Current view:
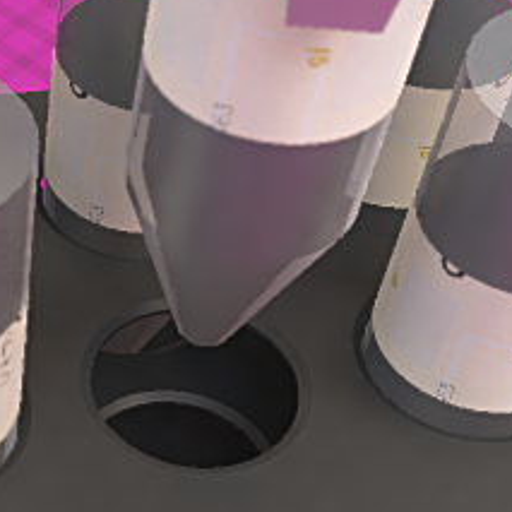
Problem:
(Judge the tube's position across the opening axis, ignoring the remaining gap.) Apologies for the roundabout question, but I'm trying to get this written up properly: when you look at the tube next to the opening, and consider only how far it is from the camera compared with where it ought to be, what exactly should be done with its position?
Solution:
Move it closer to the camera
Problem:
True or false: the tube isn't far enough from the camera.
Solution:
False
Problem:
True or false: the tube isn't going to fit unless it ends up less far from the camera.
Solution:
True
